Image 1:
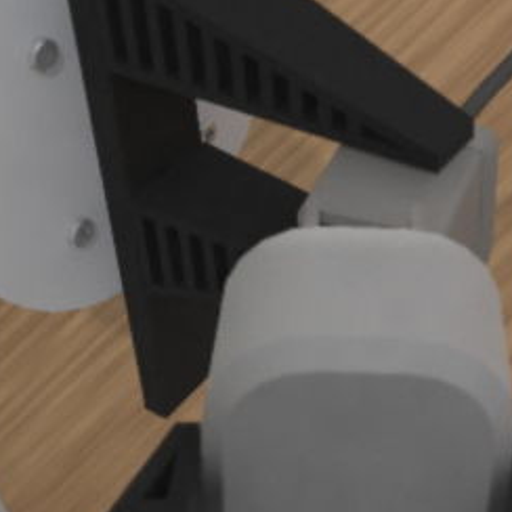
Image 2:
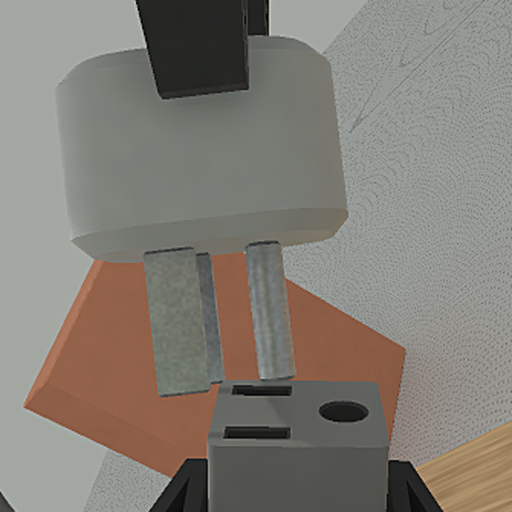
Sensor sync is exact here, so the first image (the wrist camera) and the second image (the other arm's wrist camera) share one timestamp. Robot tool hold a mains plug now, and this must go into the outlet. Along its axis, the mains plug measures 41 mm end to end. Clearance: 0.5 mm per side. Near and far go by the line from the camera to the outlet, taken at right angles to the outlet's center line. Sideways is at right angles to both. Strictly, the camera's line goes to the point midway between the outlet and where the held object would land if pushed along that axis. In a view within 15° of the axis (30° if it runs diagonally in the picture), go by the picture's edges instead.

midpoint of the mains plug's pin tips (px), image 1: (362, 253)
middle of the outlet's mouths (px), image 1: (370, 284)
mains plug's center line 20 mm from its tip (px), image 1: (360, 354)
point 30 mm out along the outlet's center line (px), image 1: (285, 455)
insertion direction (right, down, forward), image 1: [0.30, -0.58, 0.76]
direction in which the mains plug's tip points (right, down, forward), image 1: [-0.03, -0.50, 0.86]
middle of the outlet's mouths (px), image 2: (298, 411)
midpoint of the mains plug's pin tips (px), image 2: (233, 385)
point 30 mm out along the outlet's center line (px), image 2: (302, 184)
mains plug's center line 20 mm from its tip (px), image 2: (216, 232)
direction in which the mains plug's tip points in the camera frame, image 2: [0.11, 0.99, -0.03]
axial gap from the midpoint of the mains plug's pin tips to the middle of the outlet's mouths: 3 mm
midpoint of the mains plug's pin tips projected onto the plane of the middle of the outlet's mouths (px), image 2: (233, 409)
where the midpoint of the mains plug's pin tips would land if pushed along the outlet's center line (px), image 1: (371, 236)

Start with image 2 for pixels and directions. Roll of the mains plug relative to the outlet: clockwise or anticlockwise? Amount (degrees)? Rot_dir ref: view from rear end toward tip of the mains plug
2° clockwise

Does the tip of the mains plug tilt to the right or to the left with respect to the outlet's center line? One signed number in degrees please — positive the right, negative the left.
7

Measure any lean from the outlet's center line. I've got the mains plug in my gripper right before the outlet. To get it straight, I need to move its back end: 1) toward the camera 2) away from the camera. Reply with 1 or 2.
1

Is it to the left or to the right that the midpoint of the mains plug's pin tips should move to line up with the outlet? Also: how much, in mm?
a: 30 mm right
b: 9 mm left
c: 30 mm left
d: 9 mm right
d
